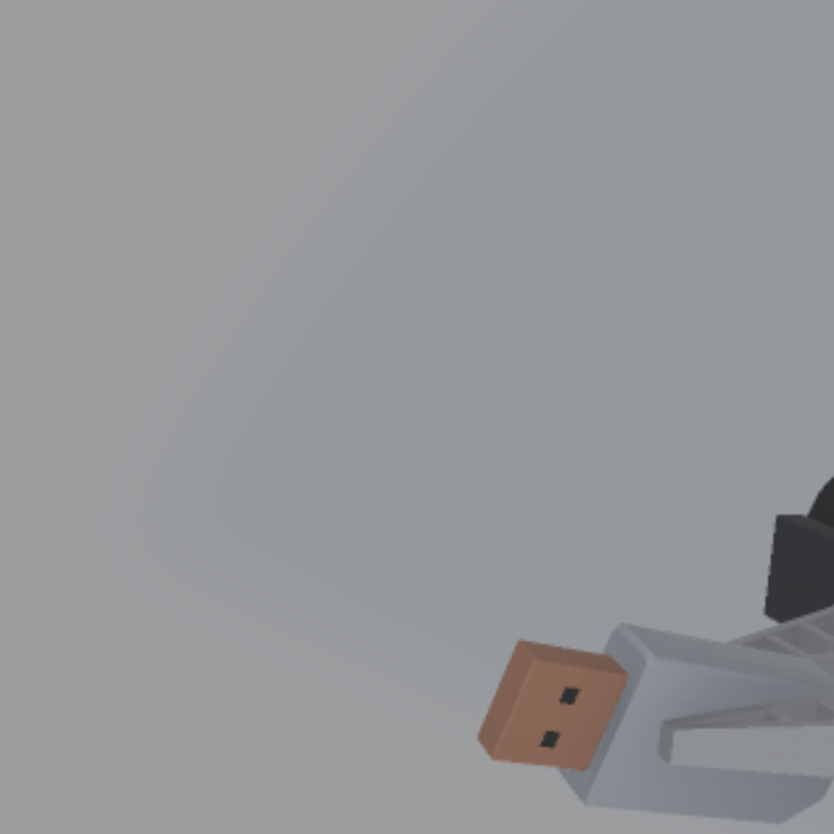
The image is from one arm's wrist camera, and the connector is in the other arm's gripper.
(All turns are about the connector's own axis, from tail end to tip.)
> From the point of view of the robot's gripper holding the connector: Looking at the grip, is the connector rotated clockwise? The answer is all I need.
No
